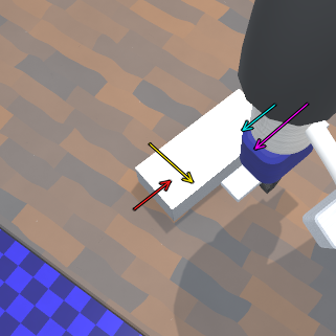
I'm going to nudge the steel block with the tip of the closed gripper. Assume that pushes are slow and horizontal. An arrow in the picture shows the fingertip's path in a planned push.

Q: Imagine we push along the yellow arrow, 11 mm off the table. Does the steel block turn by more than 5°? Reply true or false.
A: true
